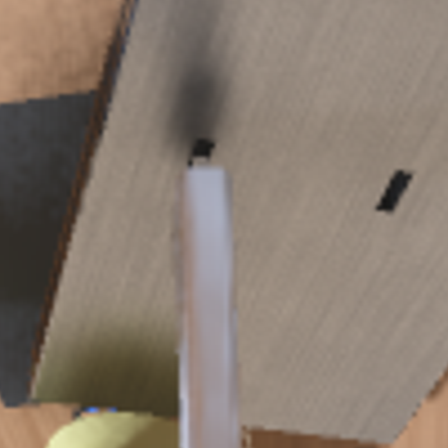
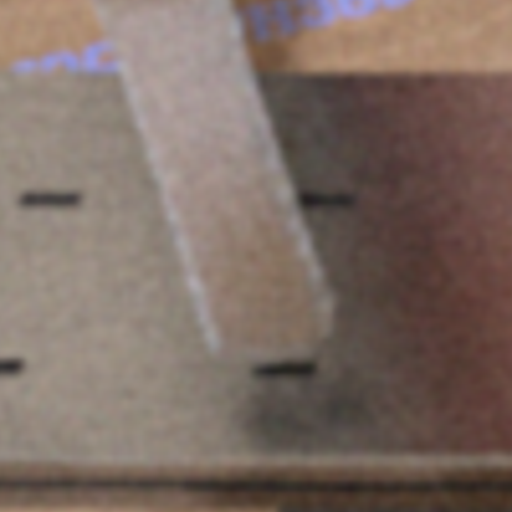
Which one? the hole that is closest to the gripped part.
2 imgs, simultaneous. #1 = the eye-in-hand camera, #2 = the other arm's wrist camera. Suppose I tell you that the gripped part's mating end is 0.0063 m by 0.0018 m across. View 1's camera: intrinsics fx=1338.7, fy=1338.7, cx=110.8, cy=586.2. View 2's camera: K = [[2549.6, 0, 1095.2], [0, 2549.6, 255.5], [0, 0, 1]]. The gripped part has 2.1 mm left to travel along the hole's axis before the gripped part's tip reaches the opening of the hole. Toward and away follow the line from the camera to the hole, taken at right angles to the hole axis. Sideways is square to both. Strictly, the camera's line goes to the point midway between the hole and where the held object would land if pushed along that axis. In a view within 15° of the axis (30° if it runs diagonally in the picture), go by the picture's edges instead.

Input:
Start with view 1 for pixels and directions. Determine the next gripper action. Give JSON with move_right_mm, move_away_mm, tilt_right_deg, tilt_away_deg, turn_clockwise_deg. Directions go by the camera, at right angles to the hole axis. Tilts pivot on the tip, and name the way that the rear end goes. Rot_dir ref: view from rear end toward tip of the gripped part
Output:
{"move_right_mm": 0.0, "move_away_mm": -0.1, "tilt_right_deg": 0, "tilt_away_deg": 0, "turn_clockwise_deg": 11}
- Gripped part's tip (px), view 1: (199, 175)
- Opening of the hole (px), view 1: (199, 161)
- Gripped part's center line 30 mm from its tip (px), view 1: (208, 382)
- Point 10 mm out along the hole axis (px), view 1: (201, 225)
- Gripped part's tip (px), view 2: (281, 355)
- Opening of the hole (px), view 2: (284, 368)
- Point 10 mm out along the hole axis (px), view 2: (264, 308)
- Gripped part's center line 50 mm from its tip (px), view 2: (167, 12)
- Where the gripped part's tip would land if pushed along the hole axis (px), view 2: (285, 368)
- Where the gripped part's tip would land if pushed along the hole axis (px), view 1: (198, 162)
